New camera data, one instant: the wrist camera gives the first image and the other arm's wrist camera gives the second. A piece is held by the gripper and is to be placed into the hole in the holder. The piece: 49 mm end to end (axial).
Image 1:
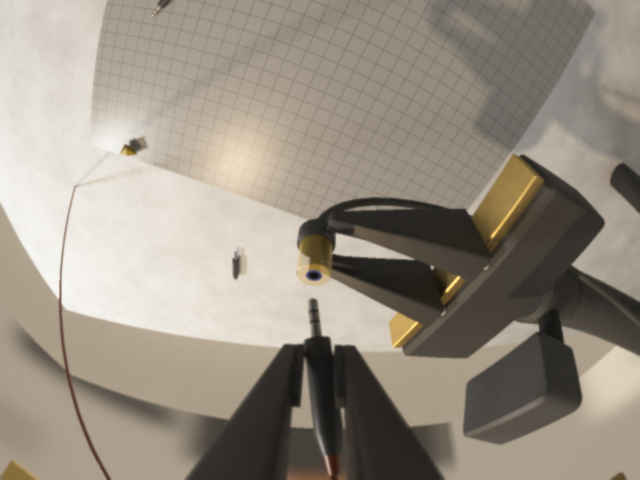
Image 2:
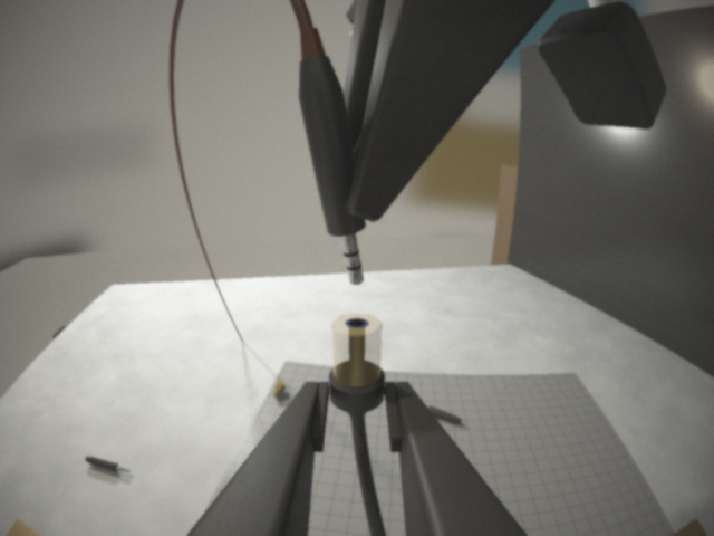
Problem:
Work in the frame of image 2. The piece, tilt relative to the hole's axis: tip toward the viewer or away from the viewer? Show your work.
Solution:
If it were straight, the piece would be seen about 70° from end-on
It's seen about 58° from end-on
Its rear end leans 70 - 58 = 12° toward the viewer, so its tip points away from the viewer
Answer: away

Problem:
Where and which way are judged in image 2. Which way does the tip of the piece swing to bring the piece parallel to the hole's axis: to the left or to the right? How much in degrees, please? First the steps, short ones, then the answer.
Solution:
Tip at (357, 282)
30 mm back along its center line: (332, 154)
If it were straight, that would be at (357, 150)
The difference has a component of 23.7 px to the left
At about 4.87 px/mm, that's 23.7 / 4.87 = 4.9 mm
Its rear end leans asin(4.9 / 30) = 9° that way, so its tip points to the right
Answer: 9 degrees left

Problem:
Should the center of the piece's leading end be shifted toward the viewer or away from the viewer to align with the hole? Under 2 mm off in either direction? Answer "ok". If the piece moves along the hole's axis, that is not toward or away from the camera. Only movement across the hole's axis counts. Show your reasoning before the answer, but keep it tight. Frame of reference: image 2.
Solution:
Image 2: tip at (357, 282), hole at (357, 323)
Image 1: tip at (312, 299), hole at (313, 275)
Let g be the gap along the axis, d the offset away from image 2's camera, and s the offset to the right in image 2
s ≈ 0.0 mm
In image 2 it looks 9.5 mm out along the axis: 0.89 g + 0.46 d = 9.5
In image 1 it looks 0.0 mm across the axis (right is positive): -0.97 d + 0.23 s = 0.0
Solving: g = 10.7 mm, d = 0.0 mm
Answer: ok

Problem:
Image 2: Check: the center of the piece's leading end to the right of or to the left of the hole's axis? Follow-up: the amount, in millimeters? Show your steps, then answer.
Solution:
Tip at (357, 282), hole at (357, 323)
Gap along the axis ≈ 10.6 mm
Pushed straight in, it lands at (357, 323)
Its miss has a component of 0.2 px to the right
Scale that way ≈ 4.07 px/mm
Offset = 0.2 / 4.07 = 0.0 mm
Answer: 0.0 mm
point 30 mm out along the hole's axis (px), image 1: (308, 352)
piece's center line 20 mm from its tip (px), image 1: (319, 358)
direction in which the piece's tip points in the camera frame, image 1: [-0.12, -0.80, 0.58]
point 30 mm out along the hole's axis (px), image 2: (357, 199)
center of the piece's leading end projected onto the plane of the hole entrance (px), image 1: (313, 275)
